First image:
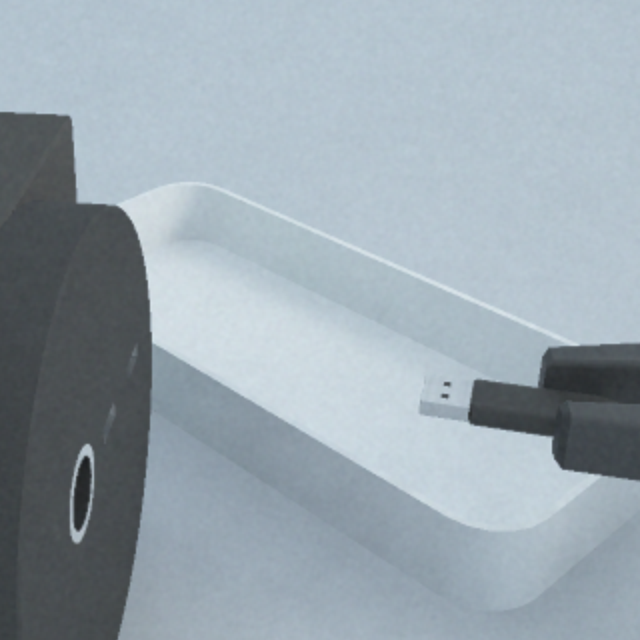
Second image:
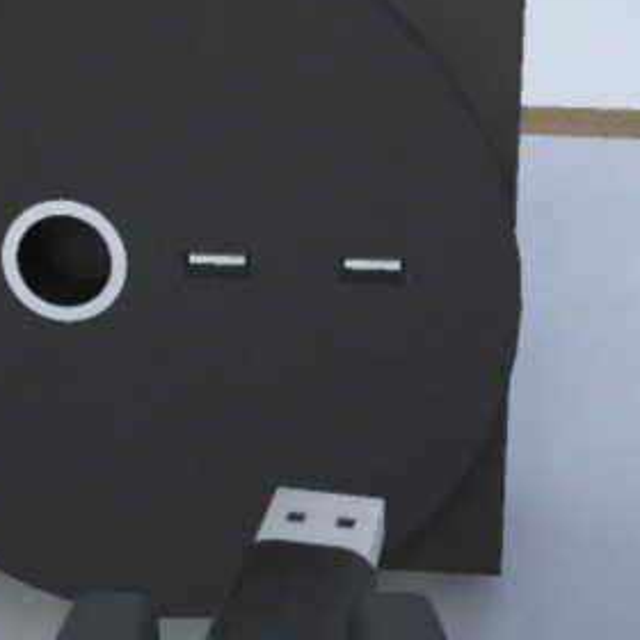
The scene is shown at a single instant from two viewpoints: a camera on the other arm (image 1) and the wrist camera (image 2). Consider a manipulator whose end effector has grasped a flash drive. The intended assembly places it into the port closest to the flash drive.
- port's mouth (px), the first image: (132, 362)
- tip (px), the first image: (422, 394)
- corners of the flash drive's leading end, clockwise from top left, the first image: (425, 373), (424, 388), (418, 415), (419, 400)
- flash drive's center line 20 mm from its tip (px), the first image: (505, 406)
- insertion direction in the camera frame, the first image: [-0.97, -0.07, 0.21]
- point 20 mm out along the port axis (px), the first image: (206, 368)
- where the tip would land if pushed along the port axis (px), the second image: (357, 270)
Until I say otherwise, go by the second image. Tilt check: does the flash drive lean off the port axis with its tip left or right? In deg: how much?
7° right
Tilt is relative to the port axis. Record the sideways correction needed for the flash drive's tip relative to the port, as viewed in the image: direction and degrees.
Left, 7°
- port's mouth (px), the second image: (372, 271)
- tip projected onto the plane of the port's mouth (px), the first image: (130, 367)
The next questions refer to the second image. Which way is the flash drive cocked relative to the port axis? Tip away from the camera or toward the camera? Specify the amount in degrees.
0°
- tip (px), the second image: (330, 510)
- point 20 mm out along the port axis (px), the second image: (368, 316)
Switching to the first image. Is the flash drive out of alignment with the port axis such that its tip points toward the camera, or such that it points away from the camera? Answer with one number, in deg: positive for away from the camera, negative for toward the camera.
6
